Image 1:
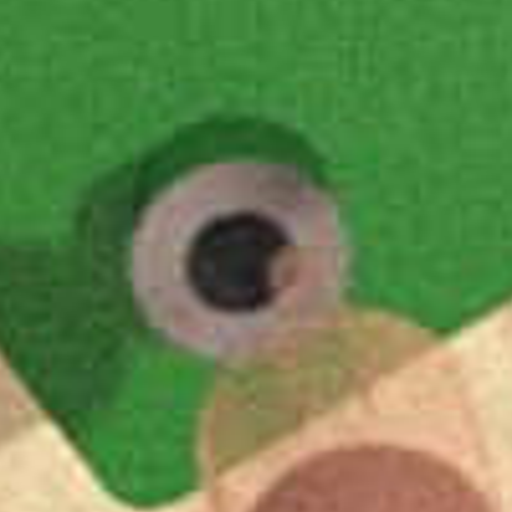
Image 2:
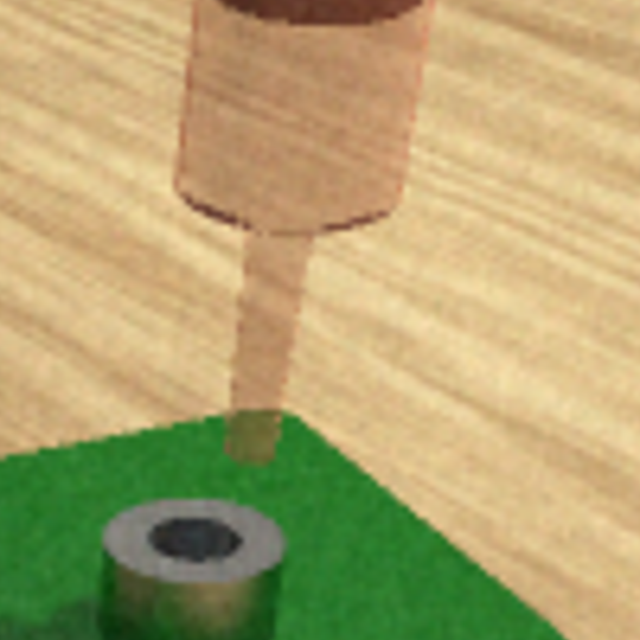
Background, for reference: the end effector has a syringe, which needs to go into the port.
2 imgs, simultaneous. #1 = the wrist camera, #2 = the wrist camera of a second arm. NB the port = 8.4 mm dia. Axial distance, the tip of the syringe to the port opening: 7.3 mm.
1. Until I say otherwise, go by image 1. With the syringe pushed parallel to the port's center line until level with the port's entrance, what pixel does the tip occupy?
(292, 228)
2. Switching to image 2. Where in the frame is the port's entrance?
(194, 539)
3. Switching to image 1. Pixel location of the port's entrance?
(240, 263)
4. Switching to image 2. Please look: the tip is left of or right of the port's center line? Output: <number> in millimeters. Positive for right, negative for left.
3.9
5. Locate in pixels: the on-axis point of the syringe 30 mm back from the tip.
(298, 108)
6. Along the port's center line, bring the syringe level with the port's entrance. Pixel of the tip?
(239, 528)
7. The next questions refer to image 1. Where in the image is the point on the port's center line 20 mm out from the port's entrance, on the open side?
(259, 386)
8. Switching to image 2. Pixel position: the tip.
(249, 453)
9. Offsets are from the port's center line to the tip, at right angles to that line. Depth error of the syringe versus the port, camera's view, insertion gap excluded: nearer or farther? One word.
farther
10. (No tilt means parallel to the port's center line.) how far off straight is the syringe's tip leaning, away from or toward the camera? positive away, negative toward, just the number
+2°
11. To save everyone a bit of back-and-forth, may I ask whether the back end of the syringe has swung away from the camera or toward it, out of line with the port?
Toward
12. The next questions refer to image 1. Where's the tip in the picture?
(300, 270)
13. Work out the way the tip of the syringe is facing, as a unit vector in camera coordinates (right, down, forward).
[-0.04, -0.60, 0.80]
